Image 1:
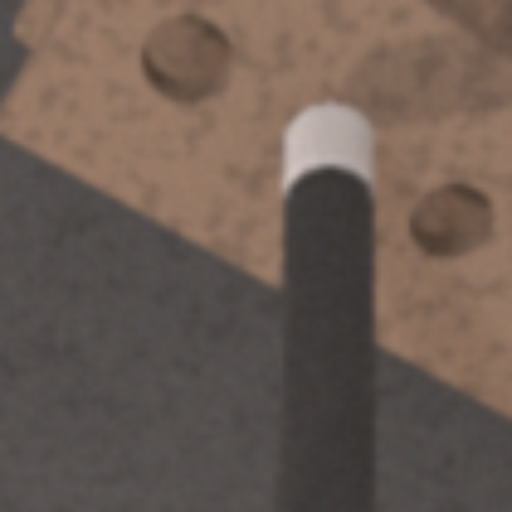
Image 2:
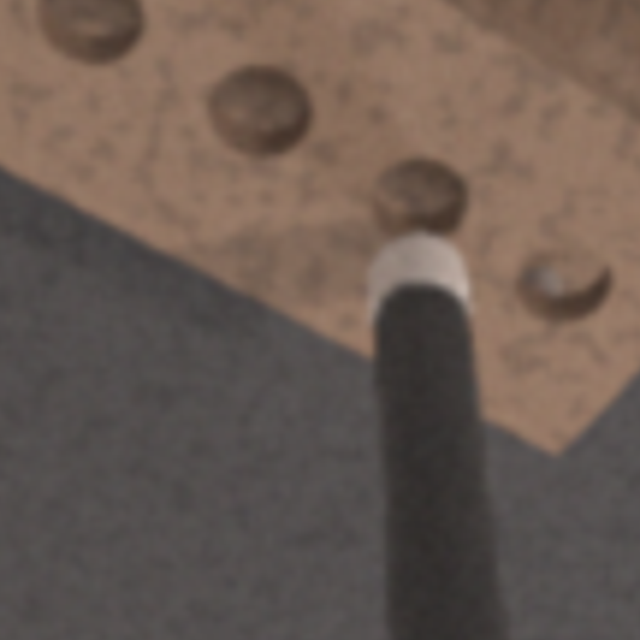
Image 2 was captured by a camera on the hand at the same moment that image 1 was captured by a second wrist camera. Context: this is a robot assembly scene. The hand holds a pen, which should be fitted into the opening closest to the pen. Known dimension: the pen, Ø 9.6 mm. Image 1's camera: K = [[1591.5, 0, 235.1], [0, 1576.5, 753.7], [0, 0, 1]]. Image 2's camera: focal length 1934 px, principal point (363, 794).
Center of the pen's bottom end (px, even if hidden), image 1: (329, 135)
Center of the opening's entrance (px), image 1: (325, 144)
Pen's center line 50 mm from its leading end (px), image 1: (325, 496)
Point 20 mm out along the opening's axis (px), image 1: (330, 247)
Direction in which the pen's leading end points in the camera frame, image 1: [0.04, -0.87, 0.49]
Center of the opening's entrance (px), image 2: (418, 202)
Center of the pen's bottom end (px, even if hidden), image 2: (417, 274)
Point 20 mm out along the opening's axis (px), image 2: (420, 329)
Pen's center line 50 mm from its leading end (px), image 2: (442, 571)
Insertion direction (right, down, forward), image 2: [0.01, -0.79, 0.62]
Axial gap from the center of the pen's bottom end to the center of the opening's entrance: 5.7 mm
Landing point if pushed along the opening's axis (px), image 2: (416, 240)
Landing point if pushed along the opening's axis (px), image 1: (328, 107)
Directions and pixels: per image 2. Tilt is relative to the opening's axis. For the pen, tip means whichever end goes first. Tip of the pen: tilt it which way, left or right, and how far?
2° to the right
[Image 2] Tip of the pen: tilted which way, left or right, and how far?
2° to the left
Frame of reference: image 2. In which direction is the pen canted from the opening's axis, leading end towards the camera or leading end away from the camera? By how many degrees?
Away, 9°
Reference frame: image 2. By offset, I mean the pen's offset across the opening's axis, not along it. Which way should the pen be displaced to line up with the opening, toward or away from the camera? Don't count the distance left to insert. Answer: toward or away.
toward
